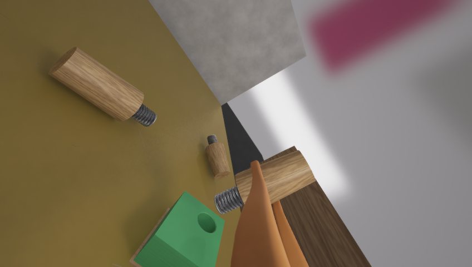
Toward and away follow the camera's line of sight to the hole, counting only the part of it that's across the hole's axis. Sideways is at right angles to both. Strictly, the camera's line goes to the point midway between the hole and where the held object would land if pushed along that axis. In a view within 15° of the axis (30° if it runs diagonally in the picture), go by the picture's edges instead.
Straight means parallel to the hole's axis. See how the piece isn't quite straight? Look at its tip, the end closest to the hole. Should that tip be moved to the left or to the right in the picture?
Right
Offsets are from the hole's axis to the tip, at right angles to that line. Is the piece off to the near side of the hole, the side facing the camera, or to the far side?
far
